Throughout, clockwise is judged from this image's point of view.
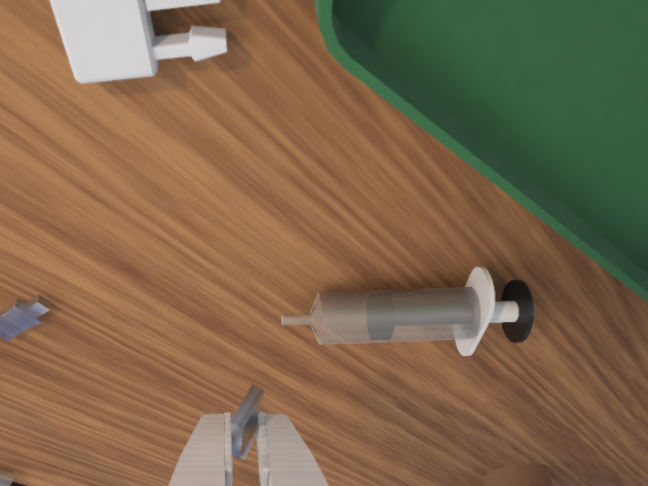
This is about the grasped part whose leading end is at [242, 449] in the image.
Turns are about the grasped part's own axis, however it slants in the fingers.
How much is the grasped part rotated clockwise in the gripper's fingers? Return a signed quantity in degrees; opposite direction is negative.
29.6
